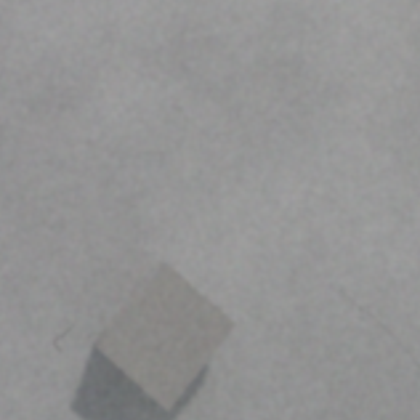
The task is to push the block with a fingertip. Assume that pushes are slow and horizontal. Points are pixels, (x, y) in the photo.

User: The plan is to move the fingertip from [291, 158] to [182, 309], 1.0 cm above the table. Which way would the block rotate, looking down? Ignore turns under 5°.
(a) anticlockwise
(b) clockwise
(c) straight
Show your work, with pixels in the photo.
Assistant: In the photo, it goes mostly down.
The center of mass is at [163, 332].
The push's line passes through the center of mass.
Pushing down, through the center of mass, slides it with almost no turn.
Answer: c
